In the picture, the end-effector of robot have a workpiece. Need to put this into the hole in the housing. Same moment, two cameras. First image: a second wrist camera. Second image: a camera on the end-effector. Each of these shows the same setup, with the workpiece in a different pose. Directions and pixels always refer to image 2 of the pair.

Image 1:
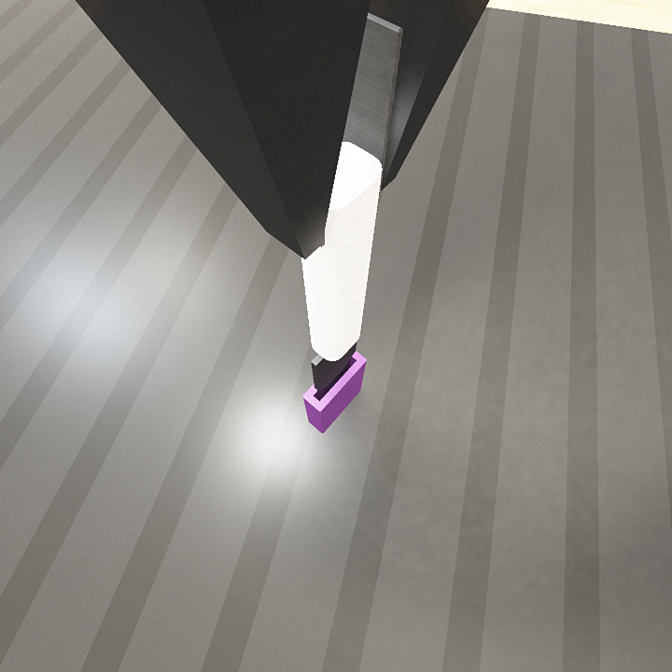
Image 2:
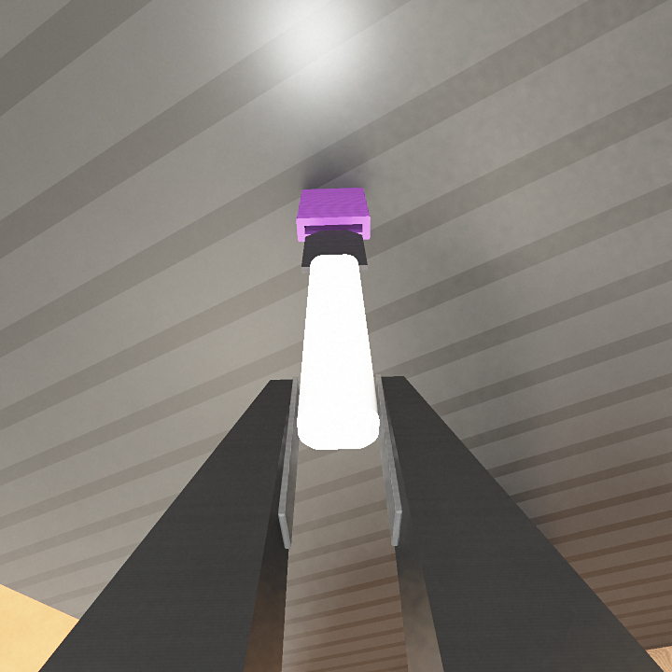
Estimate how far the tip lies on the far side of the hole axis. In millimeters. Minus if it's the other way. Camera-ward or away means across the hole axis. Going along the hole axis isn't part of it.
0.0

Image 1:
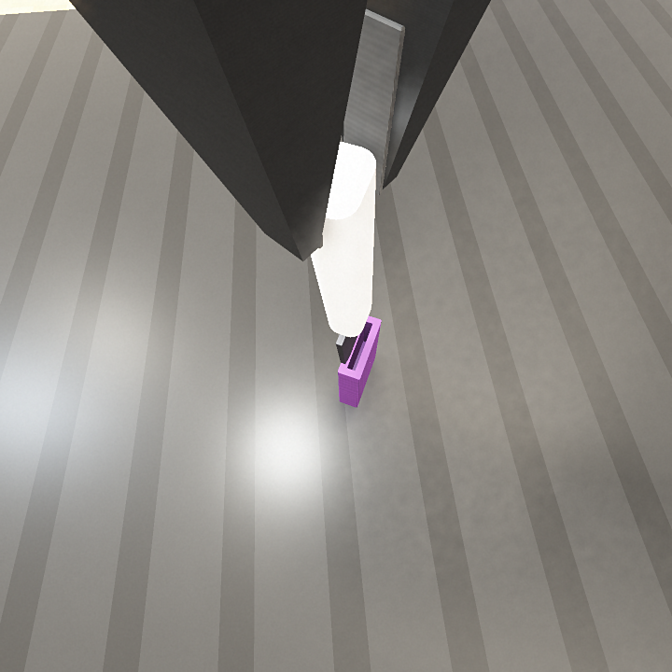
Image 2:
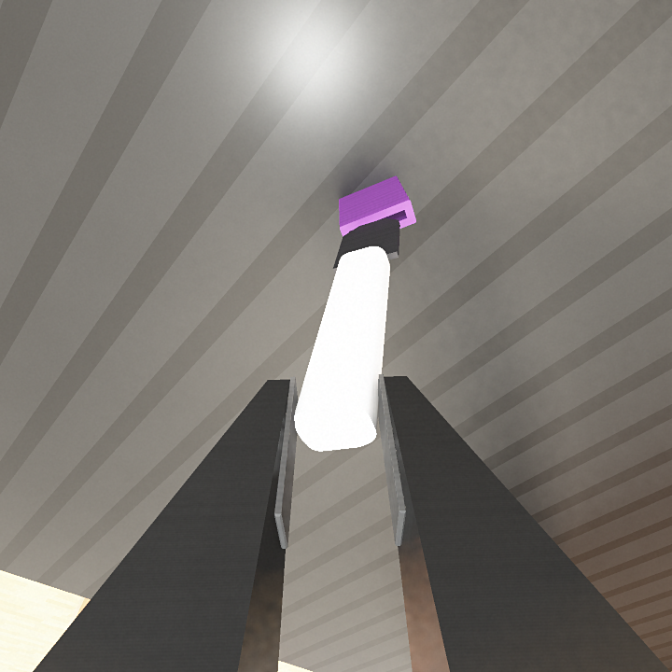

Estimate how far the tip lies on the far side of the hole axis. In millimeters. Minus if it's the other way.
-2.6

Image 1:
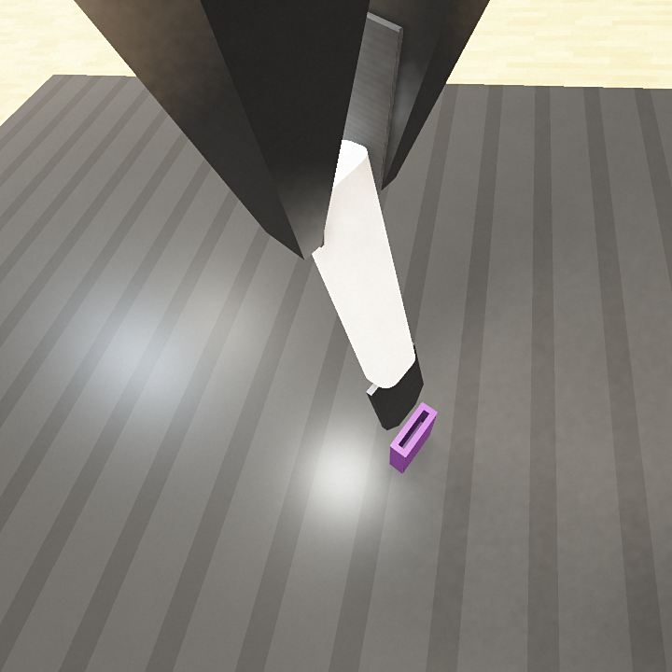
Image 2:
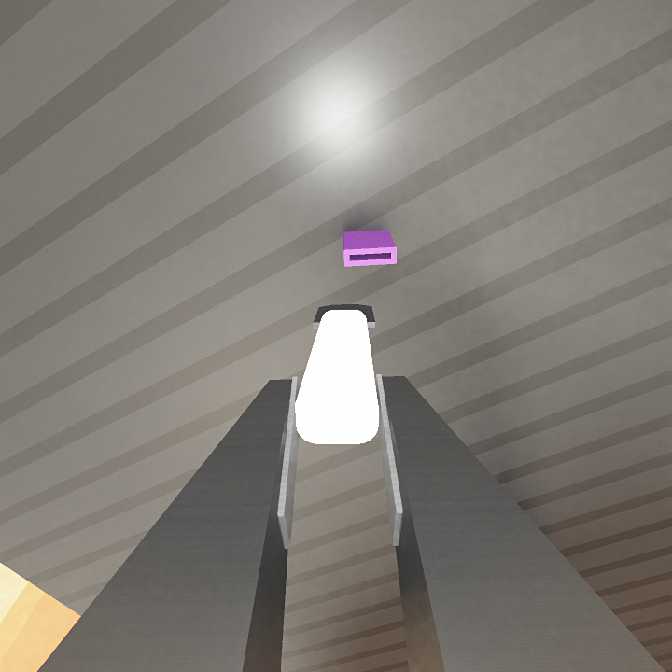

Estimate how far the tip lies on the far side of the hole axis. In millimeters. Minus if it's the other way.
0.6

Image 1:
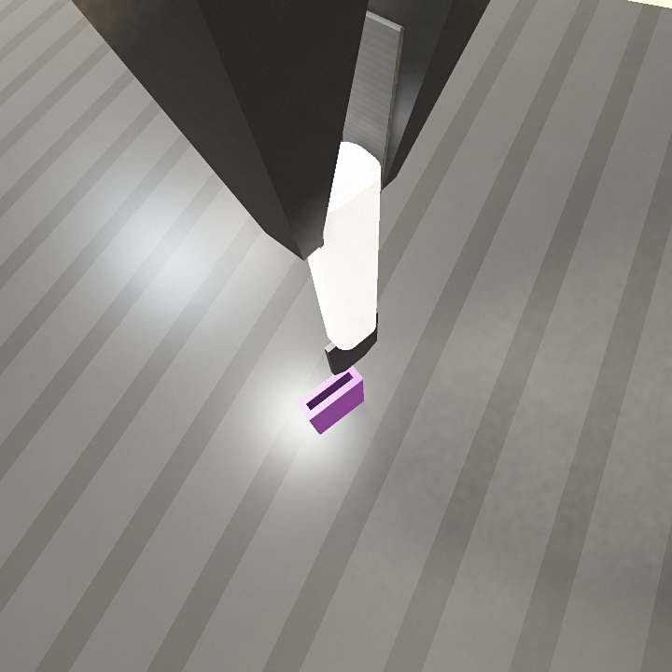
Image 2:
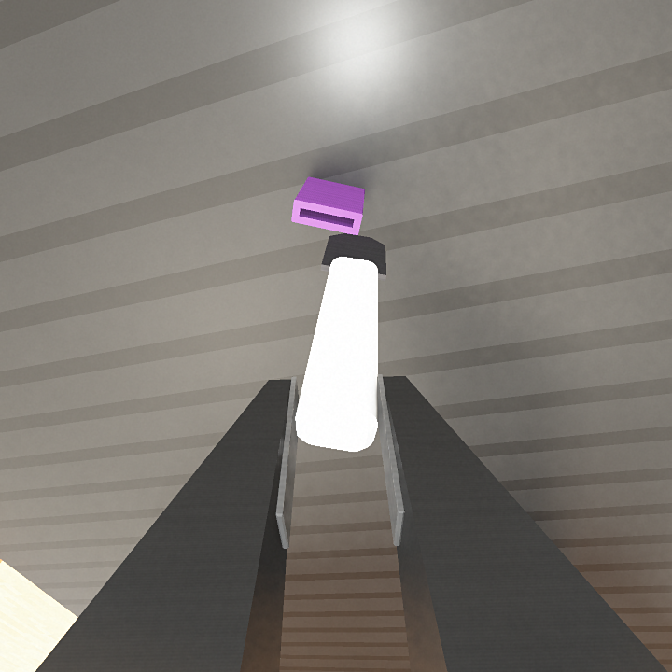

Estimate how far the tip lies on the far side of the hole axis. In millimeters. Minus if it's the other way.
0.0
